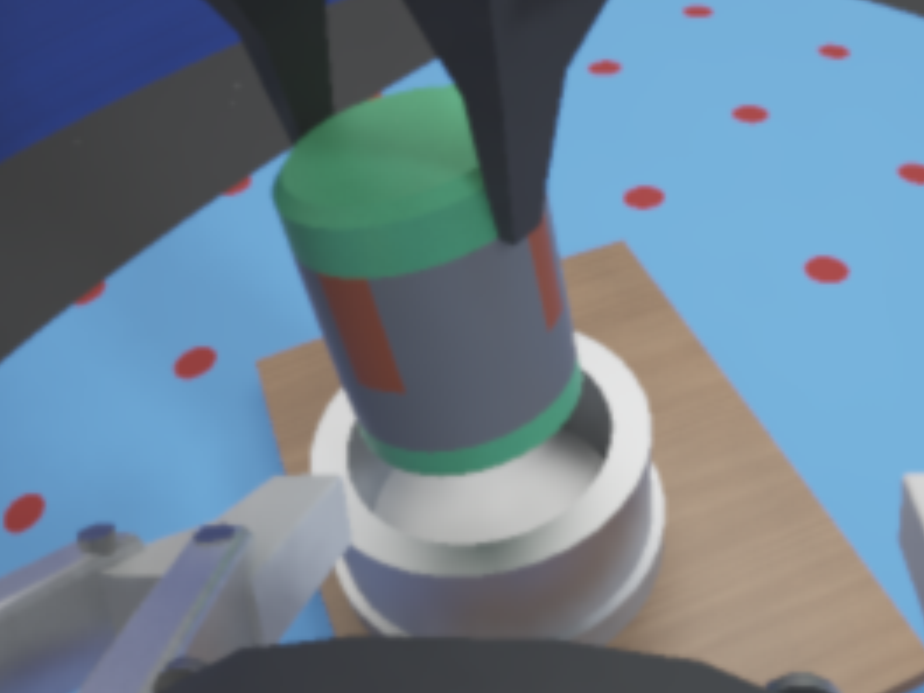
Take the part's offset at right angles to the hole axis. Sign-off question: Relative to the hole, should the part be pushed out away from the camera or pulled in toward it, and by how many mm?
Out away from the camera, 1.4 mm

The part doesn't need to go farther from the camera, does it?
Yes, it does.

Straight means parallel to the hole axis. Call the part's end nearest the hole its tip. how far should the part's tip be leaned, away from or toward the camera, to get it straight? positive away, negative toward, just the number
+4°

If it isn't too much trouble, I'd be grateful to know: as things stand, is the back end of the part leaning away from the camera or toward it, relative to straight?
Away

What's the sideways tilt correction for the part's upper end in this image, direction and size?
Right, 4°
